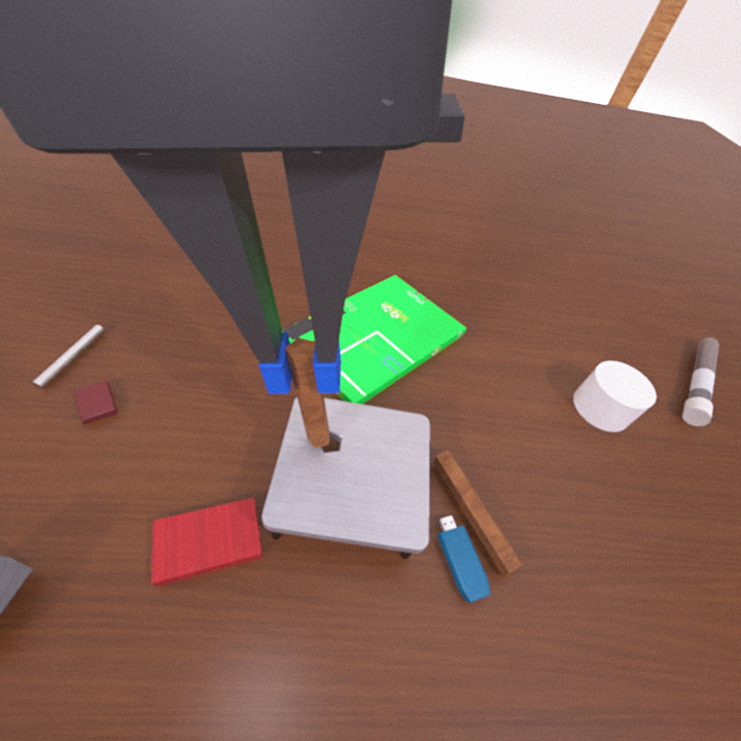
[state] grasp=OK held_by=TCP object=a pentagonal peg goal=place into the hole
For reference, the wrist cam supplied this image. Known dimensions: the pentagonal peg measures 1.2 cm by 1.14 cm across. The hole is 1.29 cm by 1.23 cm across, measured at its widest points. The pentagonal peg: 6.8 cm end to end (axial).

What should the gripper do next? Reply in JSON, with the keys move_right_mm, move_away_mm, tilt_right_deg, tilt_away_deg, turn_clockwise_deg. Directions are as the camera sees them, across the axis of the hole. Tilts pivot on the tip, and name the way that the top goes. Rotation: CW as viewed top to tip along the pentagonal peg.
{"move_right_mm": 5.7, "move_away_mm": -0.3, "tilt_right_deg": 8, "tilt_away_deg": 1, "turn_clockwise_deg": 7}
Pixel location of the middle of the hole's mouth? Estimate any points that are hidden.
(330, 441)
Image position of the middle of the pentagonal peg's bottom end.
(319, 438)
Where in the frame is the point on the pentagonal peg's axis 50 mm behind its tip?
(307, 377)
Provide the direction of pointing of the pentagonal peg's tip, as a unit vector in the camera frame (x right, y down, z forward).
[0.00, 0.64, 0.77]
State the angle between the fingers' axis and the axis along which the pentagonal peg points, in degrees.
0°
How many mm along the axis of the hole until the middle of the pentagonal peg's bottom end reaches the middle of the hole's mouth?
2 mm
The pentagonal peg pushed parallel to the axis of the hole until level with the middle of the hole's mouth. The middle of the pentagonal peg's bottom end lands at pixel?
(319, 440)
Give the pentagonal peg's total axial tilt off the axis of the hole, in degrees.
8°
